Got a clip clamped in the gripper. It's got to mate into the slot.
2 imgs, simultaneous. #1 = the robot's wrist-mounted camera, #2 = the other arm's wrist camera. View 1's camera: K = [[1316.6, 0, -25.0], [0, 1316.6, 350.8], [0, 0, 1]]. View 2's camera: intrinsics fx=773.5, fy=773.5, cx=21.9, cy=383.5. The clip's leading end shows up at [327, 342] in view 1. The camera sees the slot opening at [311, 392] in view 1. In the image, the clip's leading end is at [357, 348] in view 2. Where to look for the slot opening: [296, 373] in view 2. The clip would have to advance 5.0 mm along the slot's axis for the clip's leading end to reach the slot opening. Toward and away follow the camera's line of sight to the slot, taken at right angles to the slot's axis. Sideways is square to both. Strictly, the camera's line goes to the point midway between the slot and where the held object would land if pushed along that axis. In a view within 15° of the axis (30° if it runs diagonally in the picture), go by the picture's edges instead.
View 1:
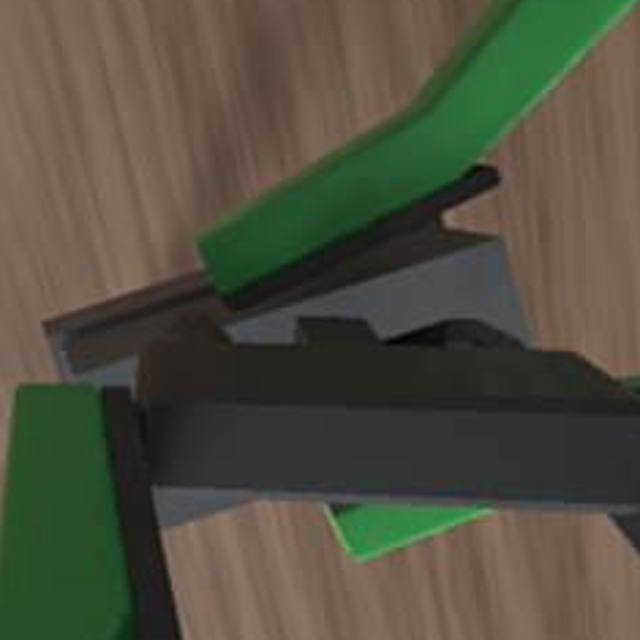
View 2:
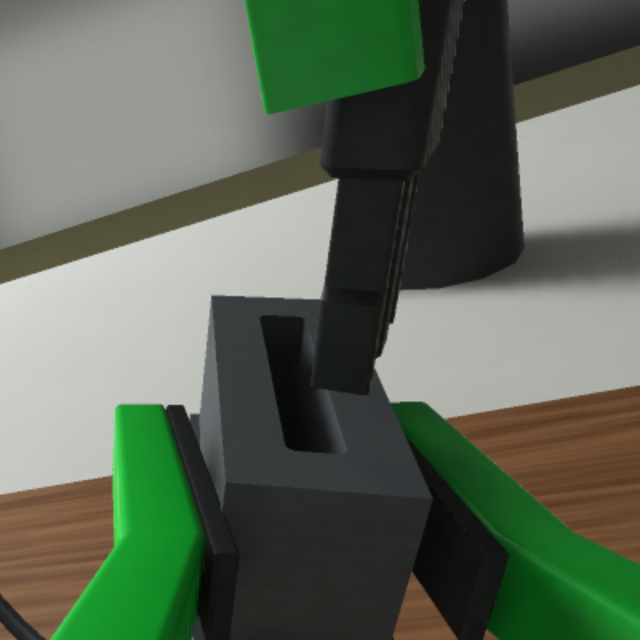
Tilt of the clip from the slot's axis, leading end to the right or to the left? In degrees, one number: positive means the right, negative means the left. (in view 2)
2
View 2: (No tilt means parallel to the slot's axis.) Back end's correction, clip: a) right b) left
a
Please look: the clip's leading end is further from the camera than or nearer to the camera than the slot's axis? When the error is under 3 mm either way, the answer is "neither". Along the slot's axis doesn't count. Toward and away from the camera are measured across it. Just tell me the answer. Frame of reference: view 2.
neither
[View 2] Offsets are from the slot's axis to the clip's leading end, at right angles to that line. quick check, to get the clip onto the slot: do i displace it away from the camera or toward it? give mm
away from the camera, 0.8 mm
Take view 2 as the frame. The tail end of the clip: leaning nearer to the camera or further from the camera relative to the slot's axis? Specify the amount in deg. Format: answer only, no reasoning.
further, 8 degrees
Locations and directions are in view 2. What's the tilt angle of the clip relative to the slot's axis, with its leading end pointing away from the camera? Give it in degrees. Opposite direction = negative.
-8
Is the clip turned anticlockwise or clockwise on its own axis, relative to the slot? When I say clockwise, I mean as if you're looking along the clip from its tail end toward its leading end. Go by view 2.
clockwise
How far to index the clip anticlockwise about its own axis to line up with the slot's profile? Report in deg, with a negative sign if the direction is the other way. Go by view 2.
18
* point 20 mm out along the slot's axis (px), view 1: [364, 433]
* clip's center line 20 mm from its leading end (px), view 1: [354, 388]
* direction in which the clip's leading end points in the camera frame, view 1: [0.14, -0.21, 0.97]
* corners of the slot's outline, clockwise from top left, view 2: [259, 314], [305, 316], [349, 455], [285, 450]
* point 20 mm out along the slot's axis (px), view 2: [323, 215]
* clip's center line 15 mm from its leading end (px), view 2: [377, 218]
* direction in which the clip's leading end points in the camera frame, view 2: [0.01, 0.93, 0.37]
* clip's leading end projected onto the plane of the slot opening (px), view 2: [349, 385]
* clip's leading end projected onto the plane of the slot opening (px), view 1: [315, 335]
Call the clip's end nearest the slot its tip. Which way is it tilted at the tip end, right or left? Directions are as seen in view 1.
right
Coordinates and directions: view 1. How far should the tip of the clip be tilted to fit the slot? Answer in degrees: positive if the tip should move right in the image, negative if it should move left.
-8°
